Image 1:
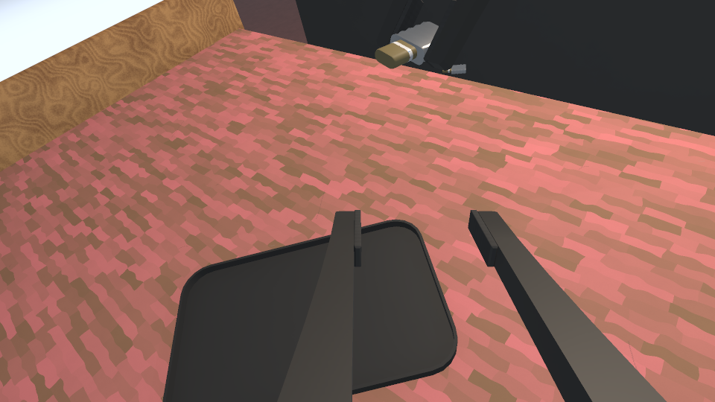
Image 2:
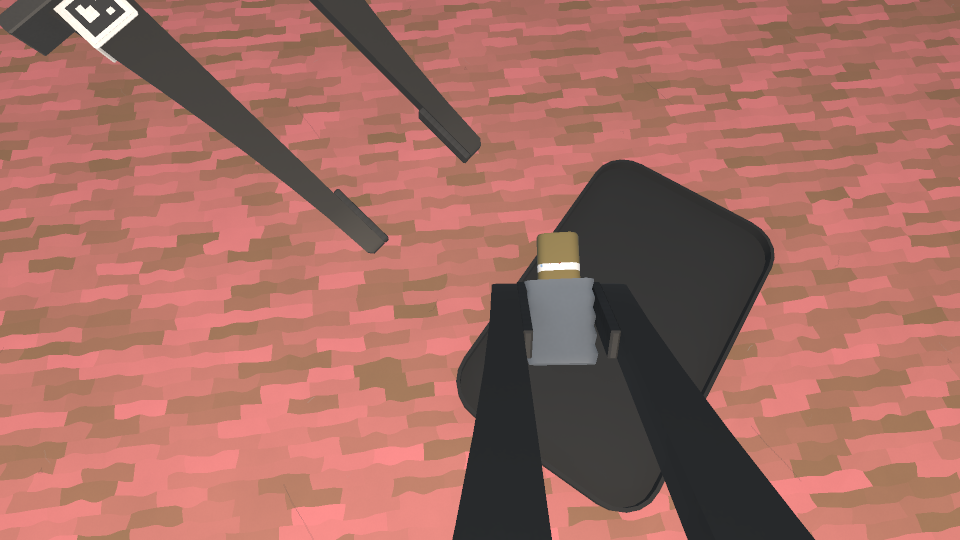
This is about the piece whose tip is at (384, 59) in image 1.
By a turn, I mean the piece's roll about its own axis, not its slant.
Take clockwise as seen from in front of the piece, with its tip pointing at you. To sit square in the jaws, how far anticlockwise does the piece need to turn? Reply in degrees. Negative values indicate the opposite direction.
11
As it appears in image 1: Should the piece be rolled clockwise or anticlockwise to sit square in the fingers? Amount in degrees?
anticlockwise, 11°
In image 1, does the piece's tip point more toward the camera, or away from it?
toward
